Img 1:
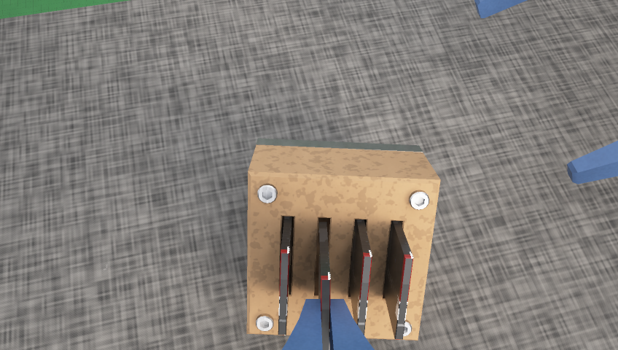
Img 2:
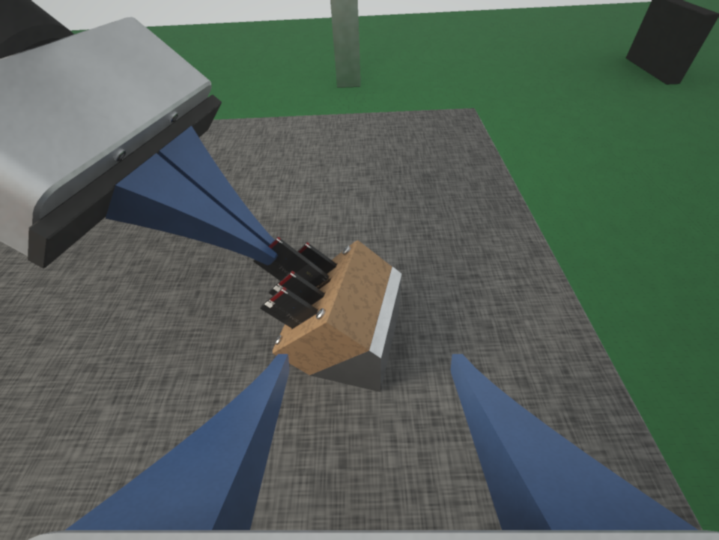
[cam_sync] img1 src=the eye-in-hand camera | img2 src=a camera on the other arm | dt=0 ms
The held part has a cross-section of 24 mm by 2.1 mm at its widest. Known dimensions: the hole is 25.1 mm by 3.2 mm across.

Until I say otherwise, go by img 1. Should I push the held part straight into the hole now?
No. Swing the held part's rear end 3° away from the viewer, pivoting on its leading end. Roll it 3° clockwise, as seen from its rear end. Then push it straight in.
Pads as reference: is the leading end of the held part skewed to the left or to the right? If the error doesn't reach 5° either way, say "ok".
ok
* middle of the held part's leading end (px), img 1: (322, 261)
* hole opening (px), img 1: (322, 258)
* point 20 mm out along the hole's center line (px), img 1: (323, 298)
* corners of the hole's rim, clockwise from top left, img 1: (318, 218), (330, 218), (325, 296), (314, 296)
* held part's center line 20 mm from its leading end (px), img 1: (324, 298)
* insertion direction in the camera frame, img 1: [0.00, -0.35, 0.94]
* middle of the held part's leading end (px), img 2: (315, 286)
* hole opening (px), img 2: (317, 288)
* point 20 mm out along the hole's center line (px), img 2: (286, 266)
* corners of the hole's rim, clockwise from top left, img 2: (306, 294), (331, 276), (329, 281), (304, 299)
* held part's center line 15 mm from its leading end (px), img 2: (292, 269)
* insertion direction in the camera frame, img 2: [0.76, 0.57, 0.33]
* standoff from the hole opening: 2 mm
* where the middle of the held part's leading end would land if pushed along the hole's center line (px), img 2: (317, 288)
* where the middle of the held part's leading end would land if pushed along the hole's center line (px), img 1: (322, 258)
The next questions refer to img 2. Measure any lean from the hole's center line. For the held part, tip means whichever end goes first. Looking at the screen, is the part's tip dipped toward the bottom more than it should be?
Yes
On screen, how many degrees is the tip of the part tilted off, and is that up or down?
2°, down
